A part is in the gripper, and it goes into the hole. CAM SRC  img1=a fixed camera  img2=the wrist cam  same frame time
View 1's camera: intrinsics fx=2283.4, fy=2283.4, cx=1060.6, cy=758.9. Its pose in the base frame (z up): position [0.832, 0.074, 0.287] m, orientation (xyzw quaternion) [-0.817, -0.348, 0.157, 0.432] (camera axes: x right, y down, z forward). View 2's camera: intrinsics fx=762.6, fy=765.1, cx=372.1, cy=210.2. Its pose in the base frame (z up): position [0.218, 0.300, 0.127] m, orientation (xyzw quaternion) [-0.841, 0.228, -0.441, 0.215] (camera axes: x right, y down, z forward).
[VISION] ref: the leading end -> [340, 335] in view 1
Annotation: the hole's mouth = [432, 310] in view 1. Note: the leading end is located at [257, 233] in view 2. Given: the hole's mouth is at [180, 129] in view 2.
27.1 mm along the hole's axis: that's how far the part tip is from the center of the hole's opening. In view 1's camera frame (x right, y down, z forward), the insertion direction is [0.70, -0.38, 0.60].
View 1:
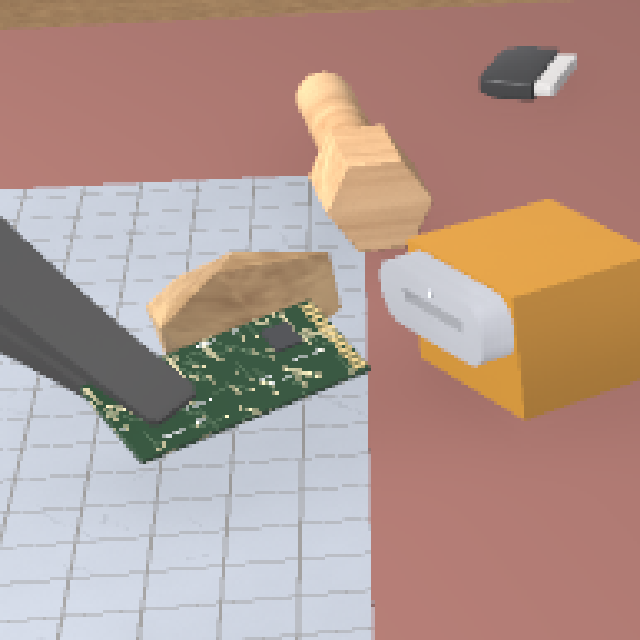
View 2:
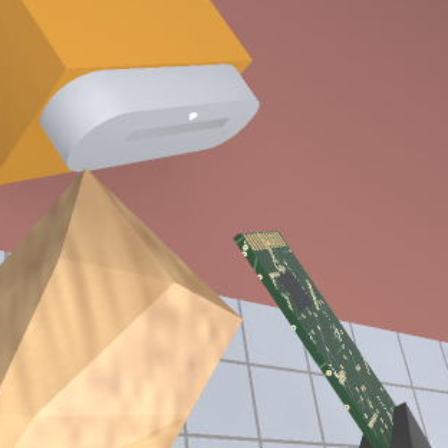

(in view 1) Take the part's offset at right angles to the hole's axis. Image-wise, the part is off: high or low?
High

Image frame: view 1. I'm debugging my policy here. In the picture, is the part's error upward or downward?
Upward

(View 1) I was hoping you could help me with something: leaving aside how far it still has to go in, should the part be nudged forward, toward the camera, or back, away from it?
back

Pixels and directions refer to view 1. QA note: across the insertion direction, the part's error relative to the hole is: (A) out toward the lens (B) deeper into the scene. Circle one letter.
A

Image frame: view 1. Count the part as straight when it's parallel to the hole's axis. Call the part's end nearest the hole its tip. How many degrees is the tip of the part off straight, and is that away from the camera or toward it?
2°, away from the camera

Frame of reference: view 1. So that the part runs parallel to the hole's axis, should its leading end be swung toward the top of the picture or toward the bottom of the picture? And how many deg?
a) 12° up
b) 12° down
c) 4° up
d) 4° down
d

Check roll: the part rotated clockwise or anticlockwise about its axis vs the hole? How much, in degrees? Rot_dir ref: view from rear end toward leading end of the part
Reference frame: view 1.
Clockwise, 25°

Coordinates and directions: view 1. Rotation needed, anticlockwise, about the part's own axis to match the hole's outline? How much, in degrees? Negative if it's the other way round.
25
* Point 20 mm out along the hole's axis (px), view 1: [365, 331]
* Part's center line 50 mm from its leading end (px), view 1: [163, 404]
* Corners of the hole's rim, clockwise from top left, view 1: [403, 287], [462, 321], [463, 333], [404, 299]
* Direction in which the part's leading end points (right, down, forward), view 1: [0.66, -0.45, 0.60]
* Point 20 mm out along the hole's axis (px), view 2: [233, 208]
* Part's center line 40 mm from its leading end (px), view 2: [372, 405]
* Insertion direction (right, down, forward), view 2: [-0.57, -0.80, 0.16]
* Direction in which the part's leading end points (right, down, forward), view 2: [-0.57, -0.82, 0.09]
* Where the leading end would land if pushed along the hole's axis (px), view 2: [184, 125]
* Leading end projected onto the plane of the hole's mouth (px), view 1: [432, 306]
